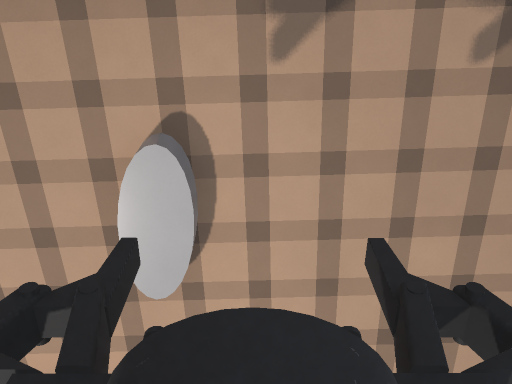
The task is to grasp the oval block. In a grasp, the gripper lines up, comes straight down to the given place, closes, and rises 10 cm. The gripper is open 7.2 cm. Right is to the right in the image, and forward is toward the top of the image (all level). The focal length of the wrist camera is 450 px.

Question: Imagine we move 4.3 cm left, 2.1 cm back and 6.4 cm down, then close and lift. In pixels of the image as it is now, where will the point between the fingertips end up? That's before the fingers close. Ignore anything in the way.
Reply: (161, 213)

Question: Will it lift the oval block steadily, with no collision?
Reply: Yes
